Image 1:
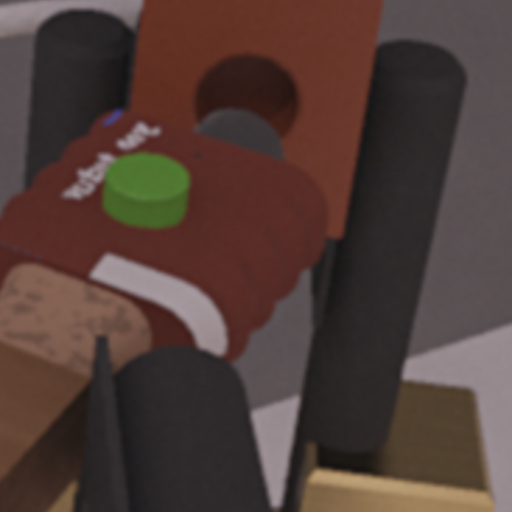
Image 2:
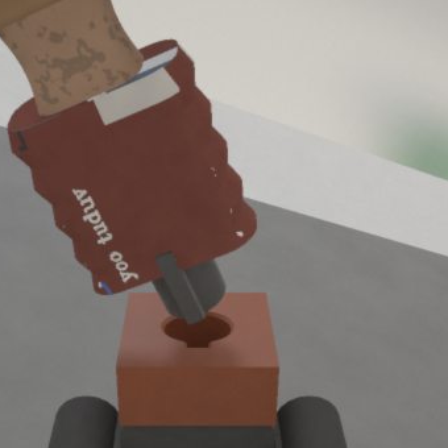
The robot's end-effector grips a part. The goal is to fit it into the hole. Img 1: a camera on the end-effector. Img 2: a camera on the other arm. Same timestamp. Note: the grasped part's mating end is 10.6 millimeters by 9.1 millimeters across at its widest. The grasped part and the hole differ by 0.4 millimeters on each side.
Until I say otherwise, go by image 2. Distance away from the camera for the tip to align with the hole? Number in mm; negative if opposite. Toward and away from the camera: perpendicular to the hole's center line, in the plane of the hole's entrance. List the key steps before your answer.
Image 2: tip at [196, 298], hole at [197, 326]
Image 1: tip at [241, 151], hole at [246, 107]
Let g be the gap along the axis, d the offset away from image 2's camera, and s the offset to the right in image 2
s ≈ -0.1 mm
In image 2 it looks 3.9 mm out along the axis: 0.9 g + 0.44 d = 3.9
In image 1 it looks 4.1 mm out along the axis: 0.34 g - 0.94 d + 0.1 s = 4.1
Solving: g = 5.5 mm, d = -2.4 mm
Answer: 2.4
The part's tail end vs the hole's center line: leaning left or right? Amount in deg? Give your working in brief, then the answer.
Tip at [196, 298]
30 mm back along its center line: [99, 101]
If it were straight, that would be at [196, 69]
The difference has a component of 96.2 px left
At about 8.38 px/mm, that's 96.2 / 8.38 = 11.5 mm
Its tail end leans asin(11.5 / 30) = 23° that way, so its tip points right
Answer: Left, 23°
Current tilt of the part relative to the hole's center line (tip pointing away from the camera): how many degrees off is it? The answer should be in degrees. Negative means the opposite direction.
10
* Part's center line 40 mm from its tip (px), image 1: [26, 377]
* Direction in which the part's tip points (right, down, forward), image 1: [0.56, -0.50, 0.66]
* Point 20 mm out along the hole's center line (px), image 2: [197, 190]
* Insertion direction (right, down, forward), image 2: [0.00, 0.85, 0.53]
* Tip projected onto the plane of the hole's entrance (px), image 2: [196, 333]
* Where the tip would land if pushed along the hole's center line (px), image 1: [241, 130]
